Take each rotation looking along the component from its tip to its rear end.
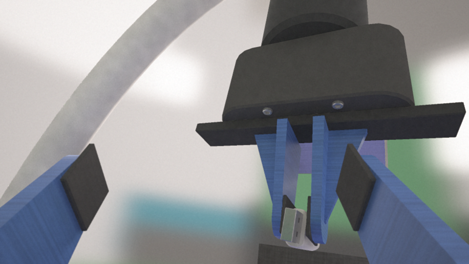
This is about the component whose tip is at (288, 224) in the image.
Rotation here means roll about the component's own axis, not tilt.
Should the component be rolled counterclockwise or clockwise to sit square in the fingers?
counterclockwise
